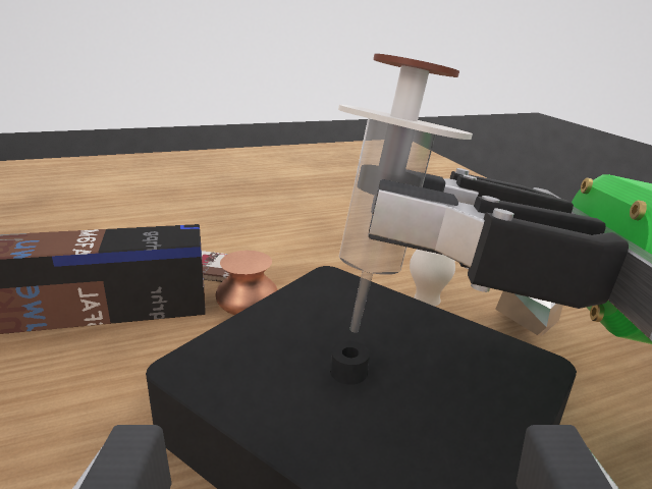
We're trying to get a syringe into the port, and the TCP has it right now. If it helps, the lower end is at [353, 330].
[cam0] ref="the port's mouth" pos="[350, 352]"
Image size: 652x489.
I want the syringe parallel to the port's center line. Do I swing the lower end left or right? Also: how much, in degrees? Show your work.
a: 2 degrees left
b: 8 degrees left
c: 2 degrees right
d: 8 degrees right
Lower end at [353, 330]
50 mm back along its center line: [389, 179]
If it were straight, that would be at [365, 182]
The difference has a component of 23.6 px right
At about 3.51 px/mm, that's 23.6 / 3.51 = 6.7 mm
Its top leans asin(6.7 / 50) = 8° that way, so its lower end points left
=> d
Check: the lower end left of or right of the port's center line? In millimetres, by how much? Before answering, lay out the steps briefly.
Lower end at [353, 330], port at [350, 352]
Gap along the axis ≈ 7.0 mm
Pushed straight in, it lands at [352, 347]
Its miss has a component of 1.6 px right
Scale that way ≈ 3.07 px/mm
Offset = 1.6 / 3.07 = 0.5 mm
=> Right, 0.5 mm
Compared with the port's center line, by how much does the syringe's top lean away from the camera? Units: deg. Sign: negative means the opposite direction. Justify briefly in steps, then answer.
If it were straight, the syringe would be seen about 55° from end-on
It's seen about 63° from end-on
Its top leans 63 - 55 = 8° farther from the camera, so its lower end points closer to the camera
=> 8
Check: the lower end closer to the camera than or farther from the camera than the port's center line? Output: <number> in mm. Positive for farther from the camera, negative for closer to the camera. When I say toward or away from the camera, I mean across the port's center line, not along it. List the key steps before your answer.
Lower end at [353, 330], port at [350, 352]
Gap along the axis ≈ 7.0 mm
Pushed straight in, it lands at [352, 347]
Its miss has a component of 4.7 px farther from the camera
Scale that way ≈ 1.9 px/mm
Offset = 4.7 / 1.9 = 2.5 mm
=> 2.5
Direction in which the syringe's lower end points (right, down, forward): [-0.19, 0.93, 0.31]
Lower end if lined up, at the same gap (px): [351, 334]
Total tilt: 11 degrees
